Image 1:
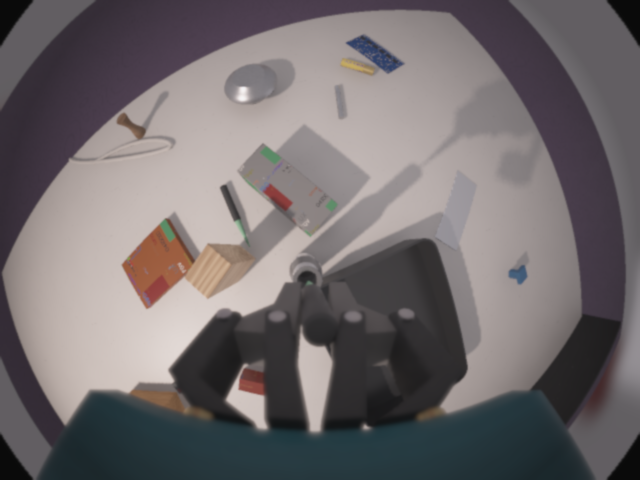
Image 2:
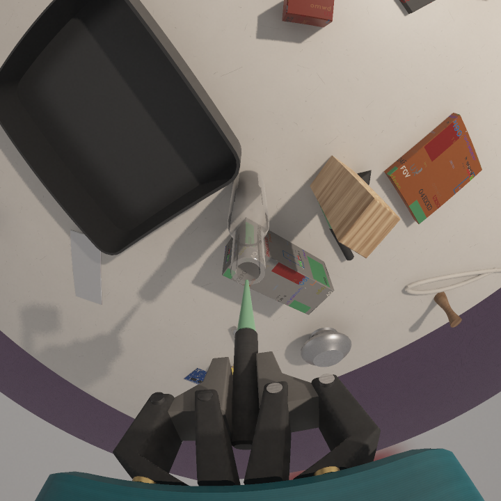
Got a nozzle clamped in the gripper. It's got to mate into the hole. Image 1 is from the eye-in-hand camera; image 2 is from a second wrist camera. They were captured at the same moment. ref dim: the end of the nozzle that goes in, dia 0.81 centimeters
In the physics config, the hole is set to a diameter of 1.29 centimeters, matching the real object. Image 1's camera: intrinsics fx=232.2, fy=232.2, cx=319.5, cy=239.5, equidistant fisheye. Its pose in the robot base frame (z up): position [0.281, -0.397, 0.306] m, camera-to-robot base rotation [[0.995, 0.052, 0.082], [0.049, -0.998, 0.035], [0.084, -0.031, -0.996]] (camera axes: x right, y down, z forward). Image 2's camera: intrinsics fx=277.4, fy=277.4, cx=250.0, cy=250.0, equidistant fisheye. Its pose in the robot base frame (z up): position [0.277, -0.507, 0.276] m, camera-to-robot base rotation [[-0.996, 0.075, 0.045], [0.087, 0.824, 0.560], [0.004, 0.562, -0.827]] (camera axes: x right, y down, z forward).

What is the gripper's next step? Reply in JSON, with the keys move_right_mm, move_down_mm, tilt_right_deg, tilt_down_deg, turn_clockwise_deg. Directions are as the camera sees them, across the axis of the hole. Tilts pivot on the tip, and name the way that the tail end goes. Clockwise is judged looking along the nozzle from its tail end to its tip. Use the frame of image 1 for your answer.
{"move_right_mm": -0.6, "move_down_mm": 0.1, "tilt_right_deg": 0, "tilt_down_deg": 0, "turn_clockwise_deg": 0}
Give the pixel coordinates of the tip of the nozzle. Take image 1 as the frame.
[308, 282]
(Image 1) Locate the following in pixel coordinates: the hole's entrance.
[307, 280]
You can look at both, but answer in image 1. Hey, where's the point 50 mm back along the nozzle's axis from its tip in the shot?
[313, 302]
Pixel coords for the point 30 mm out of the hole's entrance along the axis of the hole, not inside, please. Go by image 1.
[309, 289]
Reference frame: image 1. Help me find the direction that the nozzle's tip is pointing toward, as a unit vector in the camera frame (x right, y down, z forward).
[-0.08, 0.03, 1.00]
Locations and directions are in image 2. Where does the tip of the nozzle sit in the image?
[246, 280]
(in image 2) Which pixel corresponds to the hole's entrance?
[248, 272]
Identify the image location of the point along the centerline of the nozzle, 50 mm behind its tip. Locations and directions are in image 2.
[246, 367]
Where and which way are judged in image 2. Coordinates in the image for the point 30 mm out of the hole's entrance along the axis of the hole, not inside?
[247, 314]
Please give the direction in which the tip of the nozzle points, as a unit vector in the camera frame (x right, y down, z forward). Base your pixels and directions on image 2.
[0.00, -0.56, 0.83]
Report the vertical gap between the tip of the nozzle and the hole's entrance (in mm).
6.9 mm
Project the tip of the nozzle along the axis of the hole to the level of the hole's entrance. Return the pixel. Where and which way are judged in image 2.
[246, 272]
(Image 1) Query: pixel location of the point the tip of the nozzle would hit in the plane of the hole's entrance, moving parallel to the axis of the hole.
[308, 280]
